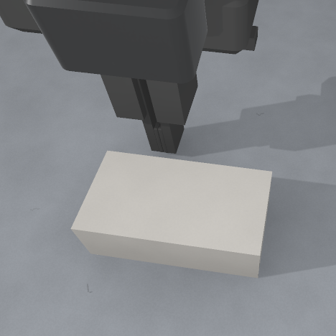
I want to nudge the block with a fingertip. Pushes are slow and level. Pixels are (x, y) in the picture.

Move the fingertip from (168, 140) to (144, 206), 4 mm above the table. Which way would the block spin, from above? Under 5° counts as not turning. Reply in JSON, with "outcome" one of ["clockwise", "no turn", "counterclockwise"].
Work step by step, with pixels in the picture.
In the picture, it goes mostly down.
The center of mass is at (180, 212). Projected to the push's height, it's at (183, 221).
The push's line passes left of the center of mass.
Pushing down, left of the center of mass, turns it counterclockwise.
Answer: {"outcome": "counterclockwise"}
